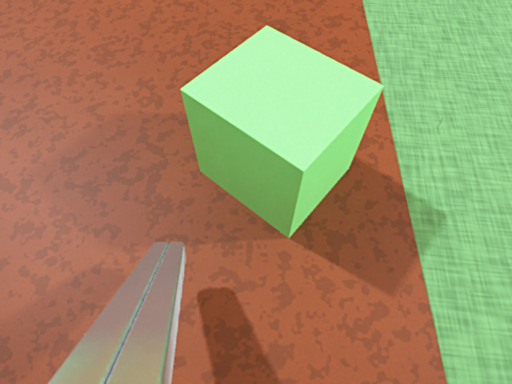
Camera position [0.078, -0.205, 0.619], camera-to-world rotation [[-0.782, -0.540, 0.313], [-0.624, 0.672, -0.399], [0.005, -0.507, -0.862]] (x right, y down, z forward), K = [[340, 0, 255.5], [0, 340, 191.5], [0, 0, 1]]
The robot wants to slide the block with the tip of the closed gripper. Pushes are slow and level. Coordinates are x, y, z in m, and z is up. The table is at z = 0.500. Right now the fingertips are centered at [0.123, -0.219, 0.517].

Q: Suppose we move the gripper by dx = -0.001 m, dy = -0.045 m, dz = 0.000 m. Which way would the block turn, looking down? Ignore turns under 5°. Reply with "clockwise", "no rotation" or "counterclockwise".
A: no rotation

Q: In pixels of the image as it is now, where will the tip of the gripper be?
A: [260, 160]
